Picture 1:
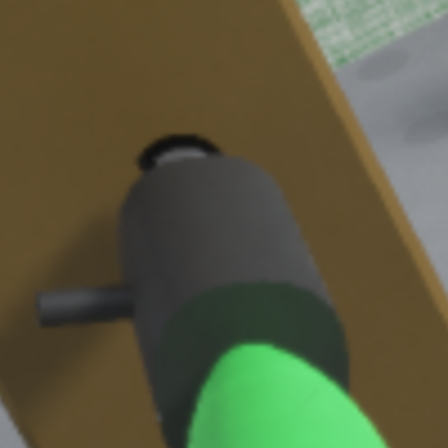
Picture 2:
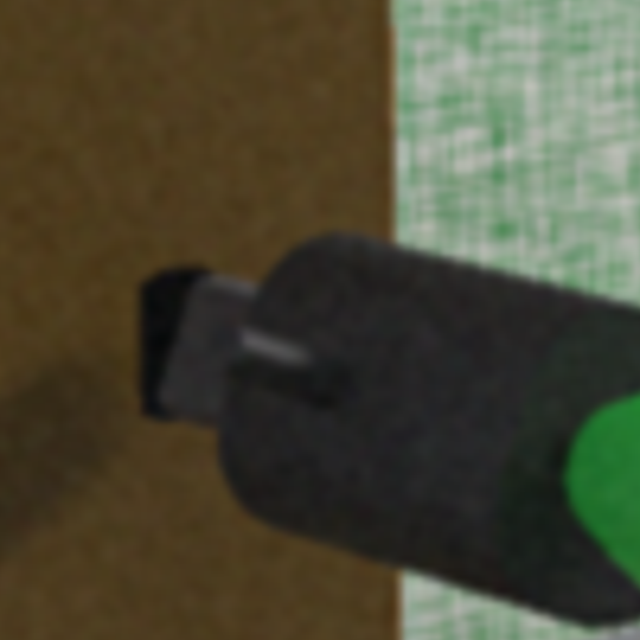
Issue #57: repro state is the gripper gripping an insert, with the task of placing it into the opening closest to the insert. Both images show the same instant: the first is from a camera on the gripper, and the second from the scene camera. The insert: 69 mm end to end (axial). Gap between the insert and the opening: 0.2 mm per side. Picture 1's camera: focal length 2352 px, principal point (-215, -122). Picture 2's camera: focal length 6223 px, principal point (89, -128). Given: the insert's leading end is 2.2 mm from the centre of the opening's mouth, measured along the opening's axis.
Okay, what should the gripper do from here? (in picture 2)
Turn the insert 23° anticlockwise, as seen from its back end. Then slide it straight in.
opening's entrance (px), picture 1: (180, 180)
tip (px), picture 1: (184, 192)
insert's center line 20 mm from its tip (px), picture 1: (231, 323)
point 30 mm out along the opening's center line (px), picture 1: (253, 395)
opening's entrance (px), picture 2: (178, 343)
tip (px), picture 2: (207, 350)
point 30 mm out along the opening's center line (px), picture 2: (612, 484)
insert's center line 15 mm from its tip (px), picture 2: (418, 411)
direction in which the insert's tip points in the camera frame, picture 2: [-0.57, -0.10, 0.82]
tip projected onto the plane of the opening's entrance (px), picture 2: (178, 341)
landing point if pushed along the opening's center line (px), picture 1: (179, 179)
